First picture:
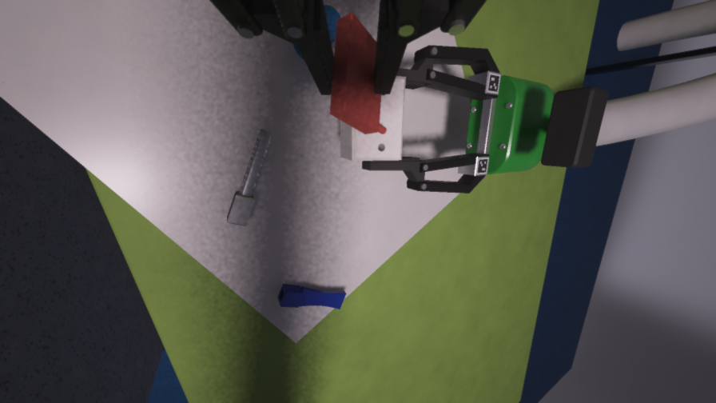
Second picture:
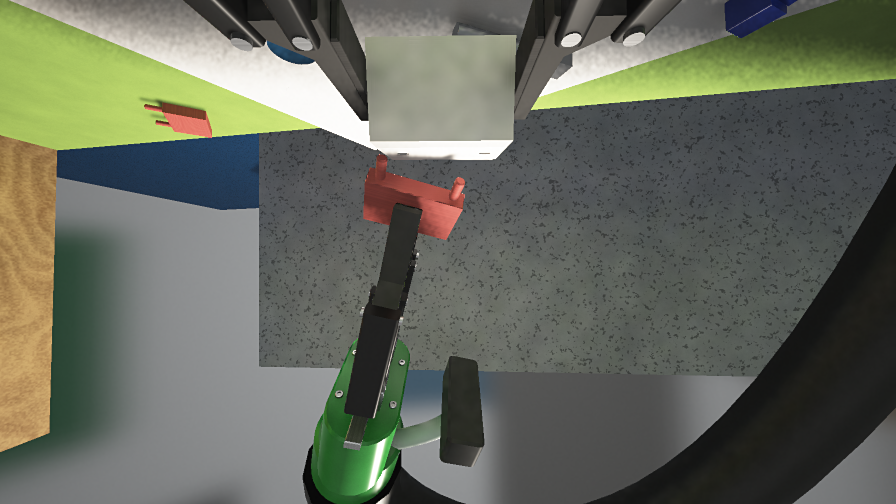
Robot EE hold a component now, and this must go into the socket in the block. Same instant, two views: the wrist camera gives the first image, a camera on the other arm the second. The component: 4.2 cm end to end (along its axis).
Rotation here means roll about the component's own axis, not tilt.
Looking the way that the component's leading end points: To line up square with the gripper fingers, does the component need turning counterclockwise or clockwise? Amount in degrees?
counterclockwise, 5°
